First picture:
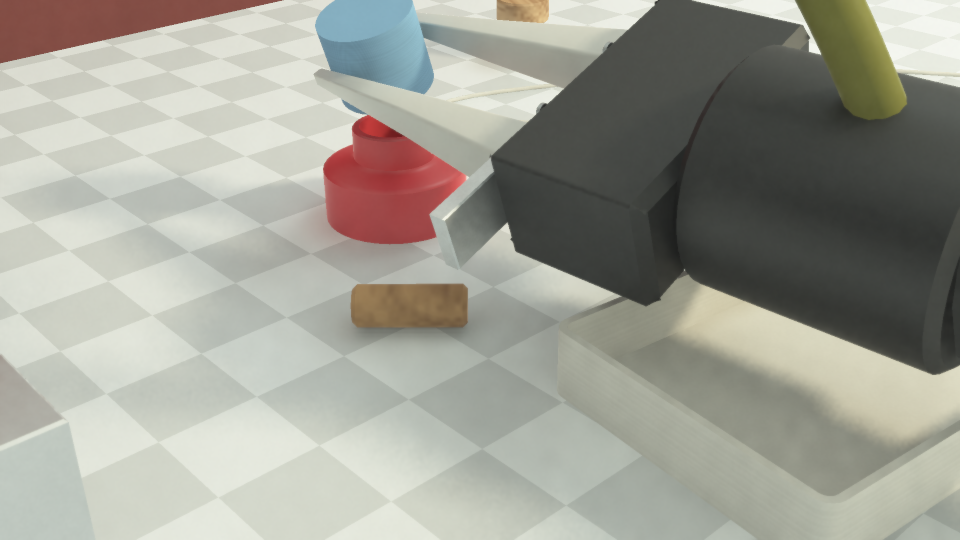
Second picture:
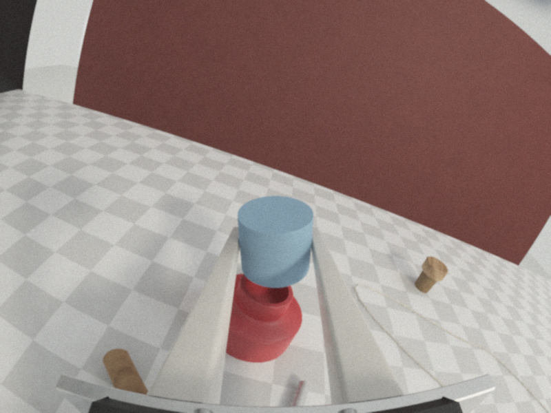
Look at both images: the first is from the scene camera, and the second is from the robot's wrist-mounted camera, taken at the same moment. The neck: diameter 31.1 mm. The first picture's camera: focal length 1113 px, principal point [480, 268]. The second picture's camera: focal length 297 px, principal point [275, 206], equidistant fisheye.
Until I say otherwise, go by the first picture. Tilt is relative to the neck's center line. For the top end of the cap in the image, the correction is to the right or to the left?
right

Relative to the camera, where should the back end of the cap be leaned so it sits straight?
Away from the camera

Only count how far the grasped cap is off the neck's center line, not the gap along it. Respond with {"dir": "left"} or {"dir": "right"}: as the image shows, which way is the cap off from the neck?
{"dir": "left"}
